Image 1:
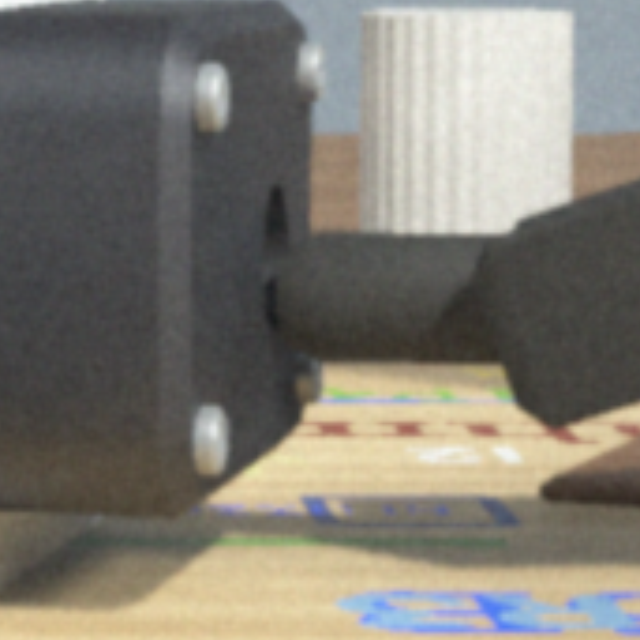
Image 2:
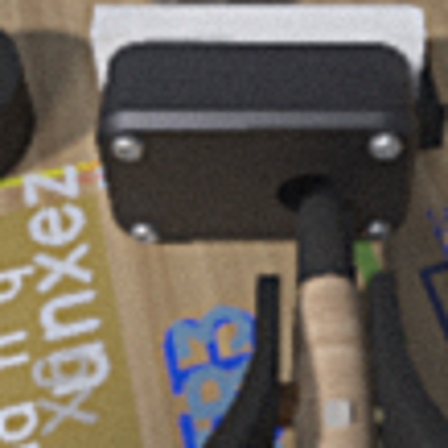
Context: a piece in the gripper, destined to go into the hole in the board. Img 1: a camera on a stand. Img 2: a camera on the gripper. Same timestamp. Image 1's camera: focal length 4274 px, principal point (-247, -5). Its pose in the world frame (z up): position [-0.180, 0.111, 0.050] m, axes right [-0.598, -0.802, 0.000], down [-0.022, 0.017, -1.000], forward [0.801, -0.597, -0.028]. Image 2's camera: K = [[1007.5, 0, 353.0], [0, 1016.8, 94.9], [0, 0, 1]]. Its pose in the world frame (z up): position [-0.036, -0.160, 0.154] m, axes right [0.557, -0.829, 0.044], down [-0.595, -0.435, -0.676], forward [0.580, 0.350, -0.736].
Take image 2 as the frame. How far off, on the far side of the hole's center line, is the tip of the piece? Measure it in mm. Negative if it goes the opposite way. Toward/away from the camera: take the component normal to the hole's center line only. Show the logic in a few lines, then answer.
Image 2: tip at (323, 207), hole at (309, 194)
Image 1: tip at (284, 296), hole at (275, 257)
Let g be the gap along the axis, d the offset away from image 2's camera, and s the offset to the right in image 2
s ≈ 2.2 mm
In image 2 it looks 2.1 mm out along the axis: 0.8 g + 0.6 d - 0.01 s = 2.1
In image 1 it looks 2.9 mm across the axis (down is positive): 0.99 d - 0.12 s = 2.9
Solving: g = 0.3 mm, d = 3.2 mm
Answer: 3.2
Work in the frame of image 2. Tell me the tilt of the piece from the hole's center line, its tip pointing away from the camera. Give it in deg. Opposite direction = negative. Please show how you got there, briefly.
If it were straight, the piece would be seen about 54° from end-on
It's seen about 53° from end-on
Its tail end leans 54 - 53 = 1° towards the camera, so its tip points away from the camera
Answer: 1
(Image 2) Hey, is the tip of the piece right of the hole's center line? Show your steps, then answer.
Tip at (323, 207), hole at (309, 194)
Gap along the axis ≈ 0.3 mm
Pushed straight in, it lands at (323, 206)
Its miss has a component of 13.4 px right
Scale that way ≈ 6.11 px/mm
Offset = 13.4 / 6.11 = 2.2 mm
Answer: yes
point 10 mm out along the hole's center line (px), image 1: (413, 260)
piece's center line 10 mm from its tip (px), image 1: (422, 298)
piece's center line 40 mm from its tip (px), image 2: (336, 442)
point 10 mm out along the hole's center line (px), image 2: (310, 246)
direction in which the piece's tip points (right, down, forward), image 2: [-0.07, -0.73, 0.68]
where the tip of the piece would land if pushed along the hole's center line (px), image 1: (280, 296)
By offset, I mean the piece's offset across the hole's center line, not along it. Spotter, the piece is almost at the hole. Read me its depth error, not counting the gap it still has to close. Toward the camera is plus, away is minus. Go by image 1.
-2.6 mm
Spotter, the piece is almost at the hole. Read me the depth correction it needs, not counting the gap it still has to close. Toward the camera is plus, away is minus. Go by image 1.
+2.6 mm
